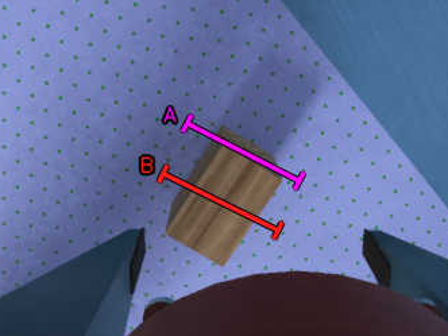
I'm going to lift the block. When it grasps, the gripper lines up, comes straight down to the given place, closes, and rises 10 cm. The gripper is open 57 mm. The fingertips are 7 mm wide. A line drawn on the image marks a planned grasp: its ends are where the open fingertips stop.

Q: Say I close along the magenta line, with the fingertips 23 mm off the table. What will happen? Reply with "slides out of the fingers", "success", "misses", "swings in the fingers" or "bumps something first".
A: success
